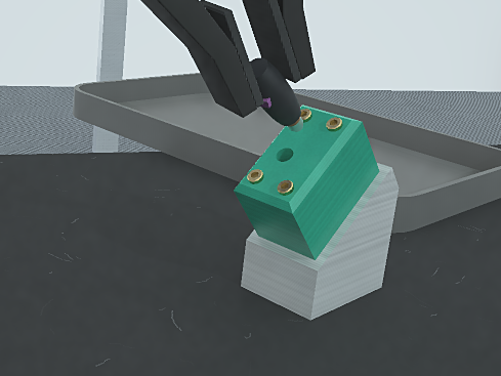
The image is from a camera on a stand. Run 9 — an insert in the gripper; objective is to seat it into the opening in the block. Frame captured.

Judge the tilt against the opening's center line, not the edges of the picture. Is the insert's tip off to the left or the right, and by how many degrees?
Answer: The right, 8.6°
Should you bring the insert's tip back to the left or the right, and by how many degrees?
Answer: The left, 8.6°
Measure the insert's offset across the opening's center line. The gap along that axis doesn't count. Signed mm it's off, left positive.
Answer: -6.7 mm
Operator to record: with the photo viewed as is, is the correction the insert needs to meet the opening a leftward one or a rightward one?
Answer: Leftward
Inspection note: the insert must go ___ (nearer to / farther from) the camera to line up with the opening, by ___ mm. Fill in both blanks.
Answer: Nearer to, 2.1 mm
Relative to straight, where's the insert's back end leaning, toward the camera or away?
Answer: It's leaning toward the camera.
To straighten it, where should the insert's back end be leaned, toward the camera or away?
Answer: It should be leaned away from the camera.
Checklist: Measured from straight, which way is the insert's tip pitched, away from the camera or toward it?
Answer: The tip is pitched 3.6° away from the camera.
